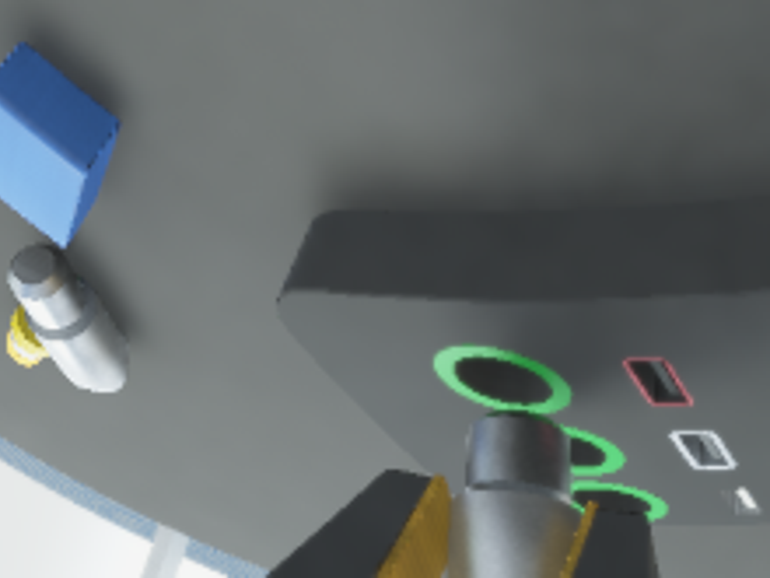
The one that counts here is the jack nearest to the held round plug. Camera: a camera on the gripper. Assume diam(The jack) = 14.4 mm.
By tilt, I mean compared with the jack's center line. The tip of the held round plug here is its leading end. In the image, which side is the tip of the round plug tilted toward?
Left

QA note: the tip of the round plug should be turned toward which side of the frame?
Right

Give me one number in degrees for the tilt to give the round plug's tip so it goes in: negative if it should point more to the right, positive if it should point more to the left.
-7°

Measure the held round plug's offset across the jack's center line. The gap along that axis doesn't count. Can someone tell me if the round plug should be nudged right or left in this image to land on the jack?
It should be nudged left.

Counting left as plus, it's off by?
-3.6 mm
